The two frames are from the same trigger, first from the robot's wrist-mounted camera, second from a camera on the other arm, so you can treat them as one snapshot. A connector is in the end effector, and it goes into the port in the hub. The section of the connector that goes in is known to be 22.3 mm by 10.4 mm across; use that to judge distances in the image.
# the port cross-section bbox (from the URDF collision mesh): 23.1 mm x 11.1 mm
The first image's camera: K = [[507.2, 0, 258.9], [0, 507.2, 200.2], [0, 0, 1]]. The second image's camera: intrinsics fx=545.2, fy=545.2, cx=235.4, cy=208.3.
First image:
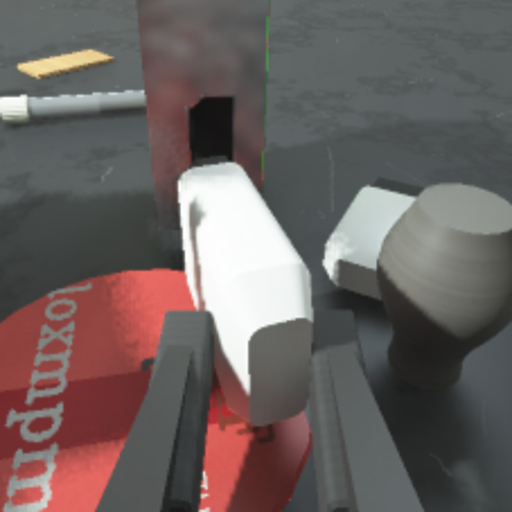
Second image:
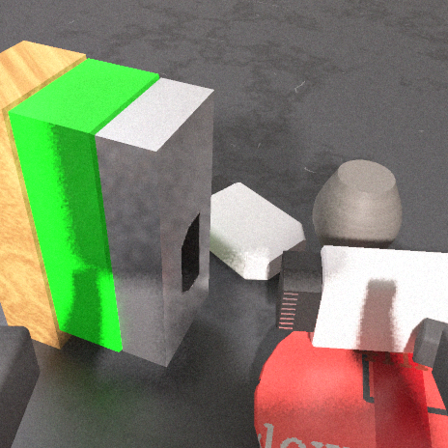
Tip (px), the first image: [203, 204]
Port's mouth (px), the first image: [211, 140]
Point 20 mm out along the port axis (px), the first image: [203, 178]
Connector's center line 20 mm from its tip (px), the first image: [227, 258]
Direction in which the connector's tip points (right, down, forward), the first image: [-0.31, -0.49, 0.81]
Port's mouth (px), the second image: [190, 257]
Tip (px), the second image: [279, 295]
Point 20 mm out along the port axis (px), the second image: [261, 280]
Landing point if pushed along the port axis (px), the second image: [191, 266]
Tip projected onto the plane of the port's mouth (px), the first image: [212, 153]
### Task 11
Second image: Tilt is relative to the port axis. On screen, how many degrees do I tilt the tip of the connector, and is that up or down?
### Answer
14°, up
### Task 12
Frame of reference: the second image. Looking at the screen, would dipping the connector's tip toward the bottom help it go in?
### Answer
No
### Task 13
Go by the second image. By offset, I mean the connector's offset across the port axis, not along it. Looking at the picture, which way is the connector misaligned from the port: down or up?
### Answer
Down
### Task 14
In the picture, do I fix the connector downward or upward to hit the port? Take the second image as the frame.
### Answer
Fix it upward in the picture.
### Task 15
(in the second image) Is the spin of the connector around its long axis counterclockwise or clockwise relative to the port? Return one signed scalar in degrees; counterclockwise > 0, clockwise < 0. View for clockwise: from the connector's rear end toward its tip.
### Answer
2
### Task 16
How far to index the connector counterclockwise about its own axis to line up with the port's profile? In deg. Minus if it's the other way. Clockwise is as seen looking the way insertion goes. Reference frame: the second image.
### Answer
-2
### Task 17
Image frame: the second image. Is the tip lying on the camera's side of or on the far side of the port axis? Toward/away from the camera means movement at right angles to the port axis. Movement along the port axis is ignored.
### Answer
Far side
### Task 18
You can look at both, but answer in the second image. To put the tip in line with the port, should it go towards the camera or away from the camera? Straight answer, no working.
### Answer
Towards
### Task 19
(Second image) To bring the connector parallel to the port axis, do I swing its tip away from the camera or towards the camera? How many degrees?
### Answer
Away, 12°
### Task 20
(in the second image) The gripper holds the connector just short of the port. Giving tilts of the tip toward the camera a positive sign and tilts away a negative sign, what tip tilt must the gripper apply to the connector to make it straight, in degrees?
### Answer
-12°
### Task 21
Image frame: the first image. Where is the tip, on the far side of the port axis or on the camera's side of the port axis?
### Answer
Far side
